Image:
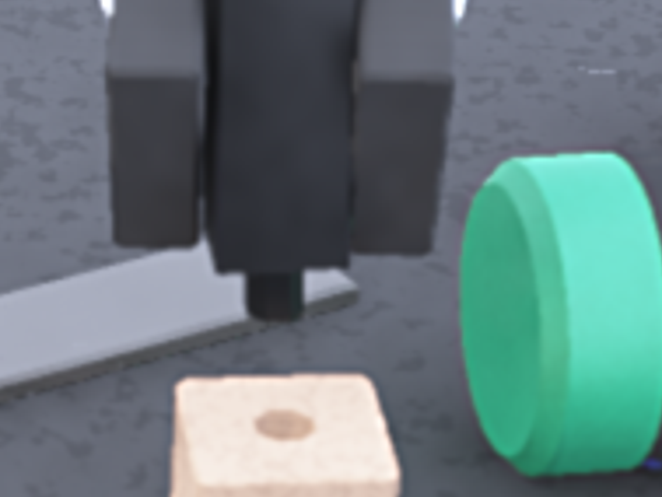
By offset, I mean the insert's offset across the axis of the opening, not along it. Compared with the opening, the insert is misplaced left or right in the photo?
Left

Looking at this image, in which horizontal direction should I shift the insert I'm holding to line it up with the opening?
To the right.

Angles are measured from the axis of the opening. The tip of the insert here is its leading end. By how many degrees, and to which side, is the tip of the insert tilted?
1.8° to the right

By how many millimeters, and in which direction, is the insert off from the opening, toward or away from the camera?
1.4 mm away from the camera

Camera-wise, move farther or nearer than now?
Nearer
